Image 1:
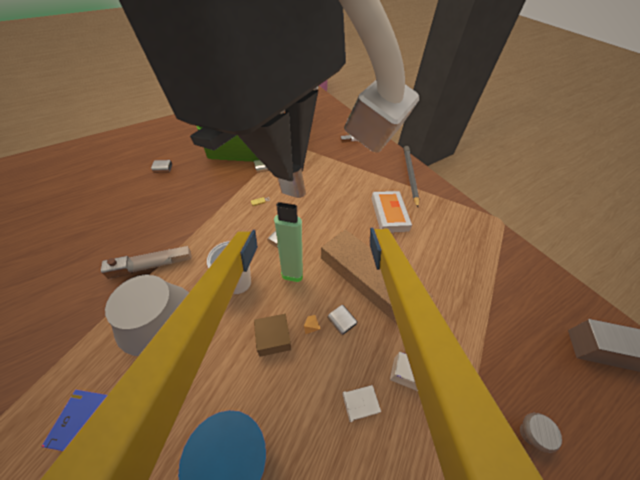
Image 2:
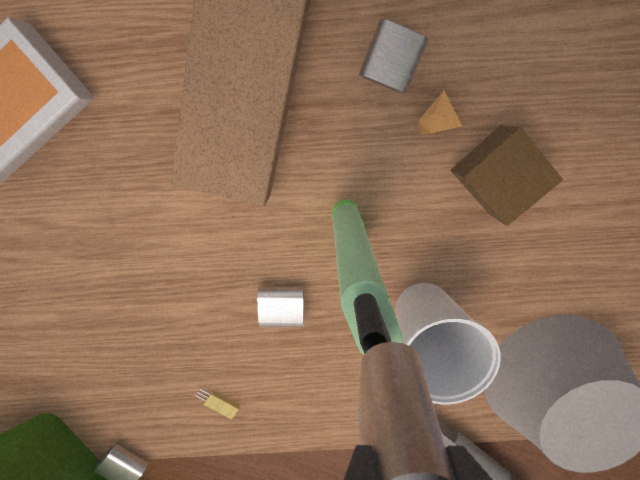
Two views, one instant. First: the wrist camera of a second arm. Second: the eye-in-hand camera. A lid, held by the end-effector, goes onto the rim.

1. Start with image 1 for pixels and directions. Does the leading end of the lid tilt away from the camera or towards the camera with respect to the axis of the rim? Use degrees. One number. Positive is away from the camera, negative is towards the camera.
-6
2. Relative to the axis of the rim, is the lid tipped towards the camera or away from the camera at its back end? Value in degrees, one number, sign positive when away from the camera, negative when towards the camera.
6
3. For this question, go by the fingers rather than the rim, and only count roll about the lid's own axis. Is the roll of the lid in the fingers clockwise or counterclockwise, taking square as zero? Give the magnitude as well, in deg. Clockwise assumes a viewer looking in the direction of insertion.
0°
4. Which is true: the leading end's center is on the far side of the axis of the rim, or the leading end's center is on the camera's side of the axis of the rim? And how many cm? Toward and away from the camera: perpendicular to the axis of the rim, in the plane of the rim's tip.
0.27 cm to the camera's side
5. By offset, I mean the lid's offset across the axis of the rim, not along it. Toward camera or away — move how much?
2.7 mm away from the camera.
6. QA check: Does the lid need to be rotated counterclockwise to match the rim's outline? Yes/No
Yes
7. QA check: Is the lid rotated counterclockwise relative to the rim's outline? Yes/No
No
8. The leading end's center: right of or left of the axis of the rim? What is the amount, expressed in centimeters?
0.62 cm right
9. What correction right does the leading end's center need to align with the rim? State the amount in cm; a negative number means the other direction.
-0.62
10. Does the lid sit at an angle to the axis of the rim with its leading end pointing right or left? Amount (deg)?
8° right
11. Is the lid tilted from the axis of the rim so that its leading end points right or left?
right
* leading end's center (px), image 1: x=293, y=192
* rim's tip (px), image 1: x=286, y=205
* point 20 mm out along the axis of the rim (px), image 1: x=285, y=187
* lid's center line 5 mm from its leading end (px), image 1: x=292, y=187
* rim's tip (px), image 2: x=381, y=361
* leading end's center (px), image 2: x=387, y=386
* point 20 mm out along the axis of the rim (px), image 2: x=396, y=426
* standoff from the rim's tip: 1.73 cm
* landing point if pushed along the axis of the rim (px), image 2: x=375, y=336
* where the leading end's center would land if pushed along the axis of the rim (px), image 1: x=294, y=207
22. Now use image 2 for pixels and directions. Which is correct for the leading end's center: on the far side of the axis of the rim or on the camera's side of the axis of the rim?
camera's side
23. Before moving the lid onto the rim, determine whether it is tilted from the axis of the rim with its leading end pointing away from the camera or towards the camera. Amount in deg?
10° towards
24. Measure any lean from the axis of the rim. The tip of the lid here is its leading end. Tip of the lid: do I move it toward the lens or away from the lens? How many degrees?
Away from the lens, 10°
